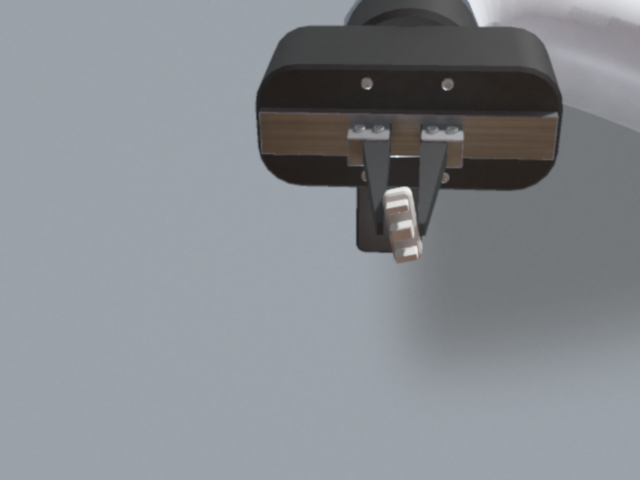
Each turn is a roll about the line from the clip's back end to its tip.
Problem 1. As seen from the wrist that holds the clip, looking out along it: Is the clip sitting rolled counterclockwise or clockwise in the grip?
clockwise
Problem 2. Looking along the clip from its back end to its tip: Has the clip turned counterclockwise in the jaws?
no
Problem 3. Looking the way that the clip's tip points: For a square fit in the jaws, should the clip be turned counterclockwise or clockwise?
counterclockwise
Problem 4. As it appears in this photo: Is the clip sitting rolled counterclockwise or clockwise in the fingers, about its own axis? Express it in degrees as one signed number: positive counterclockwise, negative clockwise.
+13
